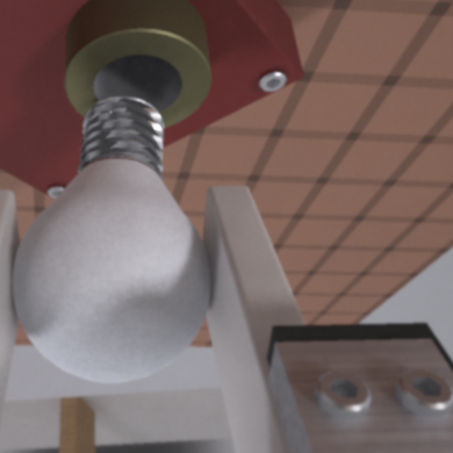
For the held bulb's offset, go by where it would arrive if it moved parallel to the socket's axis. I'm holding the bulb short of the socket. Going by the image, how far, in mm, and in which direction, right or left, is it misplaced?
3.2 mm, left

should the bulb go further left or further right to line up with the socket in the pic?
further right

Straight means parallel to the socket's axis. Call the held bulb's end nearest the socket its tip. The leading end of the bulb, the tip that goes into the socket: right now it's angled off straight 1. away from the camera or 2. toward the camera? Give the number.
1

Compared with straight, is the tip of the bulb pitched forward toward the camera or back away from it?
The tip is pitched back away from the camera.

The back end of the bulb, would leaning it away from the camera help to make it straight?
Yes

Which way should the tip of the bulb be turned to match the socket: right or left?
Left

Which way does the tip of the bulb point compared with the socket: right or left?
Right

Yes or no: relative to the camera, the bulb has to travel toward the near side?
Yes

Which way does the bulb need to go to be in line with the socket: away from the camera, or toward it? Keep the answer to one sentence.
It needs to go toward the camera.
